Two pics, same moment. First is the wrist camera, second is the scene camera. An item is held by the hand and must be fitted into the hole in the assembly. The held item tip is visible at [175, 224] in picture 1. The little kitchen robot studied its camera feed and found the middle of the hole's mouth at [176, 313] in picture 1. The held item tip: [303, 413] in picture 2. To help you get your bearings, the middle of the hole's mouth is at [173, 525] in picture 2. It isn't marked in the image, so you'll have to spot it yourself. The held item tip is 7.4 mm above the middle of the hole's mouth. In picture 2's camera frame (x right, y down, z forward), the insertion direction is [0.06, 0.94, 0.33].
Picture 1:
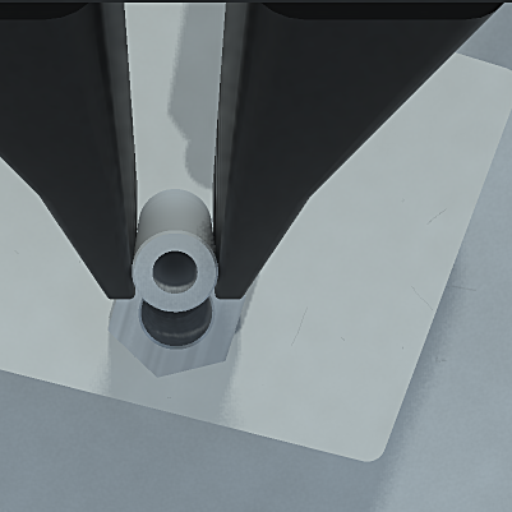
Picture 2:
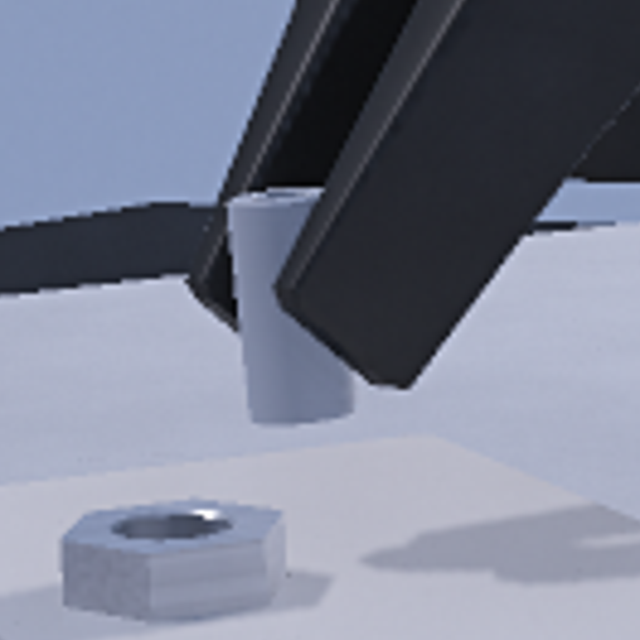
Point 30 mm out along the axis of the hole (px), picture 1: [187, 401]
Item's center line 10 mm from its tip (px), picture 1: [175, 247]
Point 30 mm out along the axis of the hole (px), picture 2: [153, 174]
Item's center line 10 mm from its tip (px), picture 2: [292, 302]
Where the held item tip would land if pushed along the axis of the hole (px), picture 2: [306, 495]
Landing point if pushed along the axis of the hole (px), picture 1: [173, 212]

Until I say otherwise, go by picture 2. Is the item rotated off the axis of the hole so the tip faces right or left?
Right

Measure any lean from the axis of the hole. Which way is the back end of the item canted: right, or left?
It's canted left.

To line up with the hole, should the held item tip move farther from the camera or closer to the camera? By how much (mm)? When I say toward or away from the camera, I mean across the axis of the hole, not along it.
9.1 mm closer

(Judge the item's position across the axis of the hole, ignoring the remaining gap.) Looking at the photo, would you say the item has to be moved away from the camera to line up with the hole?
No
